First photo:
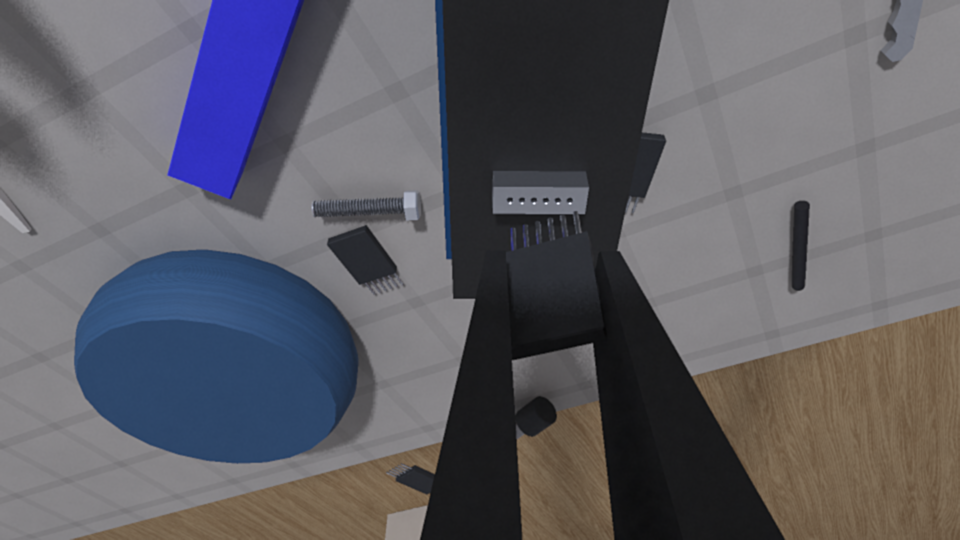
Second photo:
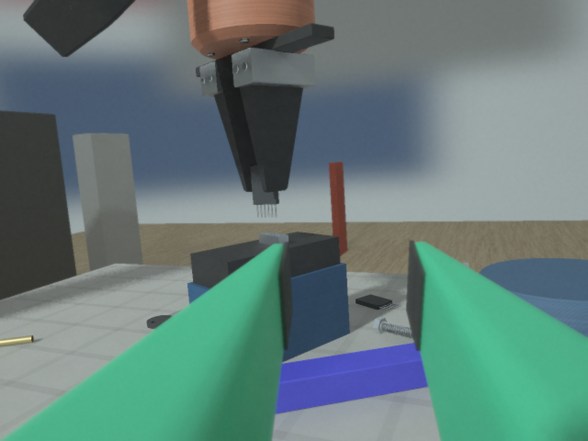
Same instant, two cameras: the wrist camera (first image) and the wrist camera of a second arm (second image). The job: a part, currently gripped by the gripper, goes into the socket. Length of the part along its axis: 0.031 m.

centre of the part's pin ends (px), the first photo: (543, 221)
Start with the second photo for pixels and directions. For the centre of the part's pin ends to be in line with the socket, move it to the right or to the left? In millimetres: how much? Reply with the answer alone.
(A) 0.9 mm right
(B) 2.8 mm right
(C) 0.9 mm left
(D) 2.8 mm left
B
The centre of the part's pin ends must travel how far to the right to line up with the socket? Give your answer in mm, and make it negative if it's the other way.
2.8
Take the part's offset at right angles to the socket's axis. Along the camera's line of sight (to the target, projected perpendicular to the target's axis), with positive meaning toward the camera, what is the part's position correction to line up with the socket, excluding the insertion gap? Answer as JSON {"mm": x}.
{"mm": -2.4}
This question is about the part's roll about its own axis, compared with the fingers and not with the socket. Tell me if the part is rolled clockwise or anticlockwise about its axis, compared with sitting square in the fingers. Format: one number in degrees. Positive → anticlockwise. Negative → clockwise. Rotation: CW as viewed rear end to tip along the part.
20.0
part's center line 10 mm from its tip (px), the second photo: (265, 200)
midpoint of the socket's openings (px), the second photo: (273, 234)
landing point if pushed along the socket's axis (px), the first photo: (540, 186)
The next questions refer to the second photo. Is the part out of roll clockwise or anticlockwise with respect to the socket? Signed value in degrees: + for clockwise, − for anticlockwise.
-20.0
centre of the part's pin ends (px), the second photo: (267, 217)
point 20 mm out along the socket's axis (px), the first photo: (546, 266)
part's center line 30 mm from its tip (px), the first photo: (556, 340)
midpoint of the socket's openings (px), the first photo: (540, 200)
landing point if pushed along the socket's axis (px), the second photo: (268, 235)
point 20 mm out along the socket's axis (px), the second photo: (270, 201)
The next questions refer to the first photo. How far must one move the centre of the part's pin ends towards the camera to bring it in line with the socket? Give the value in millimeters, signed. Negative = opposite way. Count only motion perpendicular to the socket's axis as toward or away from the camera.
-3.6
